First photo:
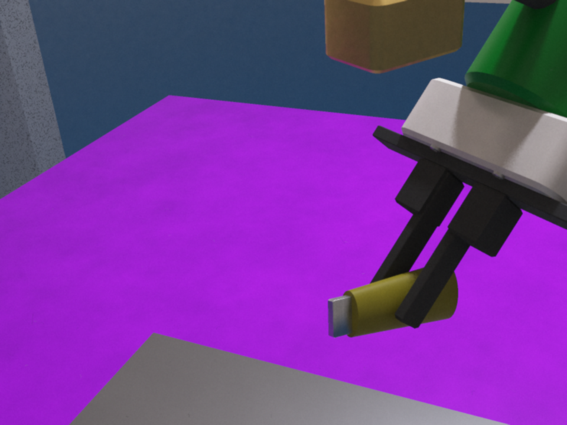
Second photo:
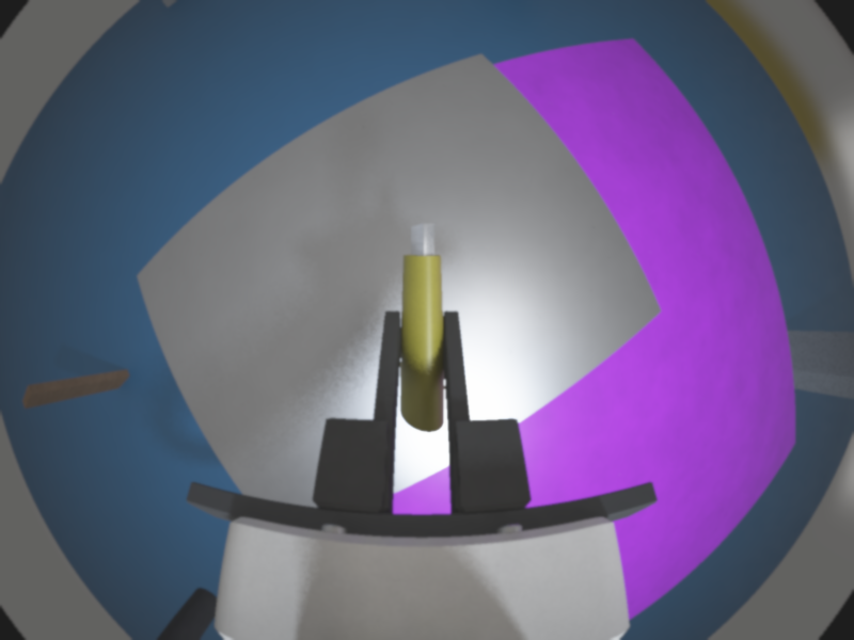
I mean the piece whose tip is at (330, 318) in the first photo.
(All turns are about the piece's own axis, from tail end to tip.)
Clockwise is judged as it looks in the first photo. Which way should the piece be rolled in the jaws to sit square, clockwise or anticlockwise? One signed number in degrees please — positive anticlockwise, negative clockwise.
-16
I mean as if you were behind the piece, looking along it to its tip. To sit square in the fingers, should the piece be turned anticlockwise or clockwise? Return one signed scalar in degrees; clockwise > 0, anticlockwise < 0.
-16
